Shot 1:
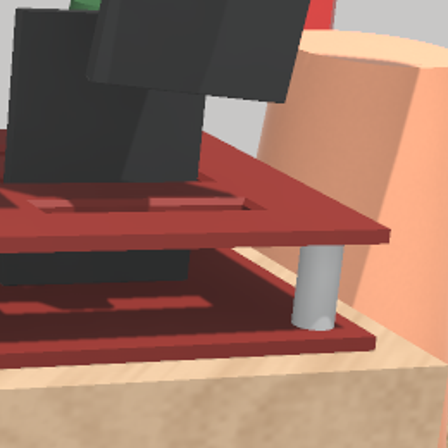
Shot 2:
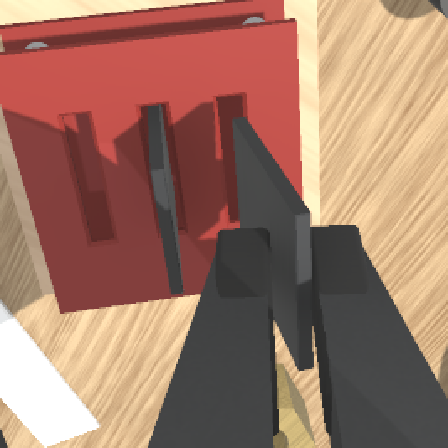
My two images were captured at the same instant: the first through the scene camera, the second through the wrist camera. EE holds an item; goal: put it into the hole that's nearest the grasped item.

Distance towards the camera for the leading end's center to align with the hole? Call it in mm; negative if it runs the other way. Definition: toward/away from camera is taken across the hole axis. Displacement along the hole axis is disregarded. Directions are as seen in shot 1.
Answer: +1.6

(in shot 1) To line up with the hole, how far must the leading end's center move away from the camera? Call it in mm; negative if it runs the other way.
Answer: -1.6

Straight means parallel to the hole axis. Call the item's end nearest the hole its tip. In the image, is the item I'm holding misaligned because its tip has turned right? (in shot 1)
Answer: No

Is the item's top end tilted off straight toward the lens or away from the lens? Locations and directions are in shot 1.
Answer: Toward the lens, 4 degrees.

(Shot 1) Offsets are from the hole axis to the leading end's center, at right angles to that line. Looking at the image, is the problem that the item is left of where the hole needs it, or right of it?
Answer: It's right of it.

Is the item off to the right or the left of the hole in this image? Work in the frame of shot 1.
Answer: The right

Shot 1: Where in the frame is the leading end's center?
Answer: [186, 91]

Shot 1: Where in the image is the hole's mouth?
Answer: [149, 205]

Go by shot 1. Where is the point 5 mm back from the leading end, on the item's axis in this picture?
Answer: [196, 48]

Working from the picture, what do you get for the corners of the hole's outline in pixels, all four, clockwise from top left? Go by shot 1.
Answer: [34, 201], [243, 198], [260, 208], [49, 211]

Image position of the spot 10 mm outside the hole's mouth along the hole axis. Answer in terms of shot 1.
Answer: [157, 117]

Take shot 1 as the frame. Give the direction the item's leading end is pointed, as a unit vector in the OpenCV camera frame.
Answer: [-0.24, 0.88, 0.41]

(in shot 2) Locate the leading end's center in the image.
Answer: [243, 186]

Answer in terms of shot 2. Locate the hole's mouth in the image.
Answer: [235, 164]

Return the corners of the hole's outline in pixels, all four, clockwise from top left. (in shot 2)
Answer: [216, 99], [242, 96], [252, 222], [229, 225]

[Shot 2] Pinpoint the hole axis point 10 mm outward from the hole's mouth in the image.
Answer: [242, 194]

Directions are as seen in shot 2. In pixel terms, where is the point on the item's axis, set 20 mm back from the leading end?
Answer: [277, 249]

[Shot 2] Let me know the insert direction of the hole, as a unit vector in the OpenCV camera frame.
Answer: [-0.14, -0.56, 0.82]

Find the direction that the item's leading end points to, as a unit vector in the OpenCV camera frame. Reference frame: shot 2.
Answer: [-0.25, -0.47, 0.85]

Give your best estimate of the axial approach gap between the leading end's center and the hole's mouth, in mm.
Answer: 13.0

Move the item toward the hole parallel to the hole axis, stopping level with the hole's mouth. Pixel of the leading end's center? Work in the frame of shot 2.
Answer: [233, 147]

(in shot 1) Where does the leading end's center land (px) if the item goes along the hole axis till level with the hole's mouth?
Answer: [175, 204]
